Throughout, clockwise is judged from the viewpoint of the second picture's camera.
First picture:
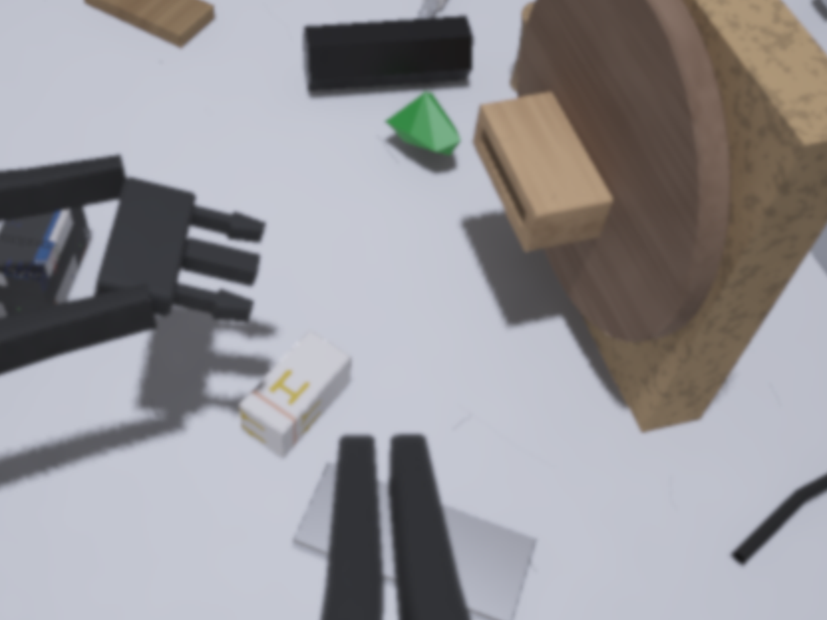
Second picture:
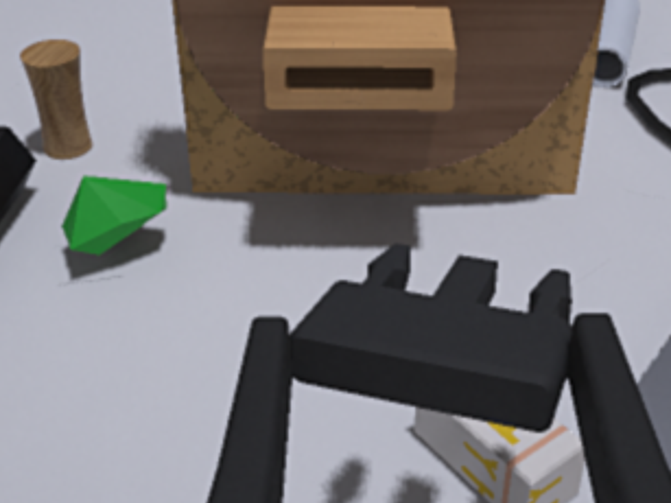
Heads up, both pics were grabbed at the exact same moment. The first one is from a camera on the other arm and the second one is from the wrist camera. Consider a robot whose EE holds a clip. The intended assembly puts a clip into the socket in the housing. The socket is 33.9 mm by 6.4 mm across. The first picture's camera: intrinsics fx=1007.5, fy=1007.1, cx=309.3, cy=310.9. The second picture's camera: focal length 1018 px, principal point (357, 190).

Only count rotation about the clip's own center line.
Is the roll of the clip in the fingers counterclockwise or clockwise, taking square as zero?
Clockwise

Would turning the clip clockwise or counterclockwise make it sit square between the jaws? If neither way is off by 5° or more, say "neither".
neither
